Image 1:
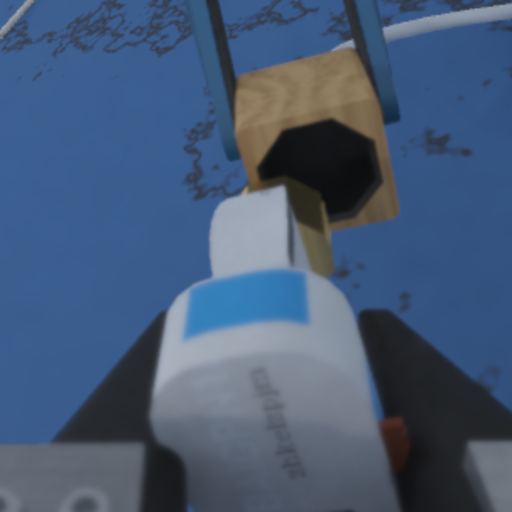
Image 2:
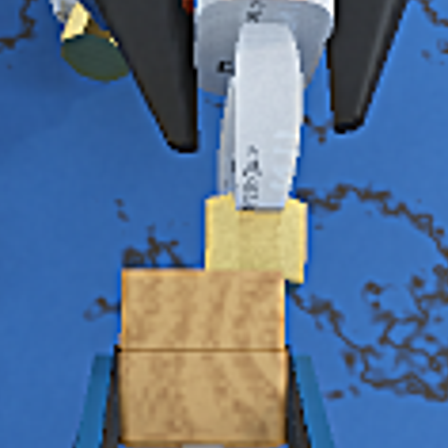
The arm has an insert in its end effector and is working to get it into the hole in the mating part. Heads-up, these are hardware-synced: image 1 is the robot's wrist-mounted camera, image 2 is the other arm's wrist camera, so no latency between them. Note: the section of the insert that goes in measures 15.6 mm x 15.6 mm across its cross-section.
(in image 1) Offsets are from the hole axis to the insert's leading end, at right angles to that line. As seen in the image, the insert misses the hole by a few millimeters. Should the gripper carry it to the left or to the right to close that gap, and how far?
To the right, 7.7 mm
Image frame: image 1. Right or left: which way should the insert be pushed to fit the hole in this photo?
It should be pushed to the right.
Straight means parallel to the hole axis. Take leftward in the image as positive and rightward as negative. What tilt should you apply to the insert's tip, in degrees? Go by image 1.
2°
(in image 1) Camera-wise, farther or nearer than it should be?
Farther
